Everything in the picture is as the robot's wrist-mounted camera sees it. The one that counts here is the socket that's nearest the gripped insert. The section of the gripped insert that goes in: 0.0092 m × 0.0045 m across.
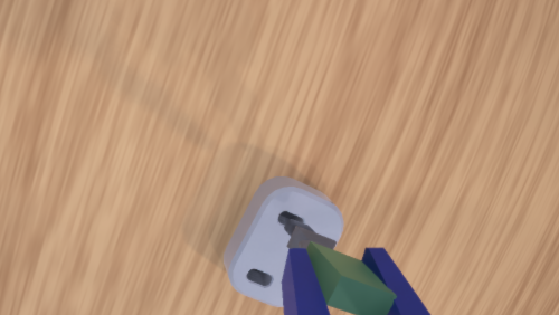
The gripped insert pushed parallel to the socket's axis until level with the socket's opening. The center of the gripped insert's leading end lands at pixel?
(289, 217)
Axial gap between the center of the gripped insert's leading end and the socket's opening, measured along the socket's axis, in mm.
8.3 mm
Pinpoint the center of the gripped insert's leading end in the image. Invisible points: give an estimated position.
(295, 226)
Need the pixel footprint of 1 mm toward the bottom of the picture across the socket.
2.8
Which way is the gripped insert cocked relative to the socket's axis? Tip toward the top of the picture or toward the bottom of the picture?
down
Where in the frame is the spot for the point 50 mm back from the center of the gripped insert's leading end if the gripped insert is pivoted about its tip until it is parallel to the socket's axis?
(346, 301)
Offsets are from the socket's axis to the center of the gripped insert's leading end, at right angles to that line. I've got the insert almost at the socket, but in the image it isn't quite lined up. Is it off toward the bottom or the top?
top
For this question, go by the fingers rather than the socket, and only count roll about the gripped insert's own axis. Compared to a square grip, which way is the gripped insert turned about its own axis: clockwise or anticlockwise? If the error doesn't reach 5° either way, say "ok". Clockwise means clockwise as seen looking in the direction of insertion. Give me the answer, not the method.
clockwise
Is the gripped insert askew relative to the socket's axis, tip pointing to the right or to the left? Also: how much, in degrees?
left, 2°
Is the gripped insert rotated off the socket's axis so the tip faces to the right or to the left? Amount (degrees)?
left, 2°
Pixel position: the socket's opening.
(291, 221)
